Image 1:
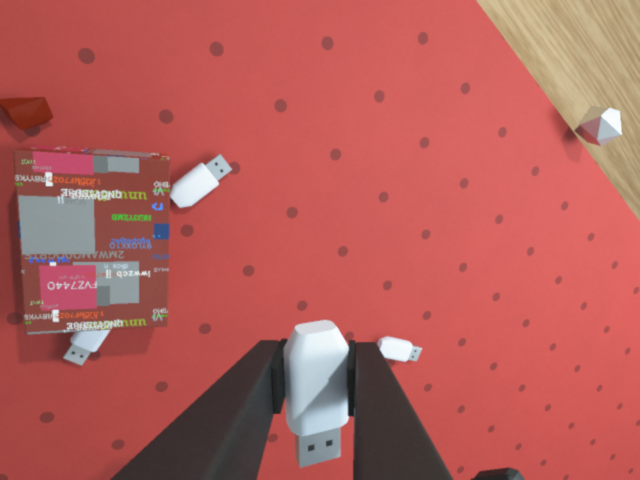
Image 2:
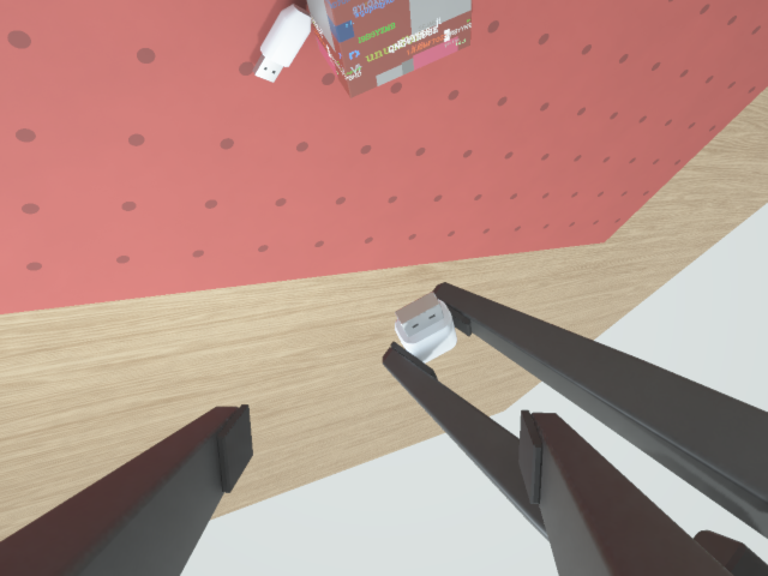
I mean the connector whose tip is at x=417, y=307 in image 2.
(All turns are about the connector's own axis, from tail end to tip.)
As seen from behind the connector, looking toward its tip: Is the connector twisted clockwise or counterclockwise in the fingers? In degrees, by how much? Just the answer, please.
counterclockwise, 25°
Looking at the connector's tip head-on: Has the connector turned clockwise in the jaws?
yes
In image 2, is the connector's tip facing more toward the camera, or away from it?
toward
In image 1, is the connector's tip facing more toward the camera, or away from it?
away
